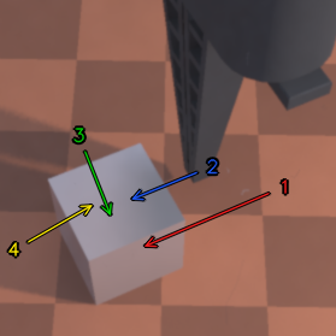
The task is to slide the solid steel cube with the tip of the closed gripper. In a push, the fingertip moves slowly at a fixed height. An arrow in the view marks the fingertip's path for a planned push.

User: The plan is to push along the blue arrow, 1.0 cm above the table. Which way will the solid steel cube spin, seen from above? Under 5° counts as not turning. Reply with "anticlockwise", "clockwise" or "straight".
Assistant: anticlockwise
